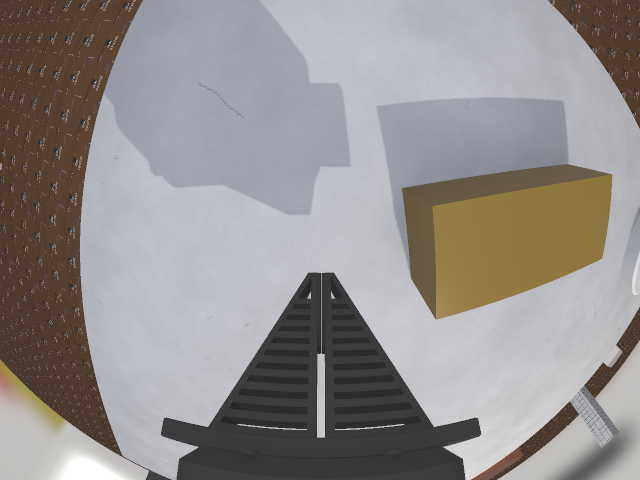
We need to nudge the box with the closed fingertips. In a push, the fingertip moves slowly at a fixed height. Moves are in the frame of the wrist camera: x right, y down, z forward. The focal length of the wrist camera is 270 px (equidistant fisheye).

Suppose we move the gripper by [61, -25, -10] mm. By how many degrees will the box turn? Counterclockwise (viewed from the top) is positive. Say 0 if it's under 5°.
-6

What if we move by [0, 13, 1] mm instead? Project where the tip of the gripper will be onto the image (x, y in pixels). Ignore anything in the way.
[321, 309]

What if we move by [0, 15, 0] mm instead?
[321, 315]

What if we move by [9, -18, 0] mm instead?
[342, 235]

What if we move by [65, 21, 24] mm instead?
[440, 307]
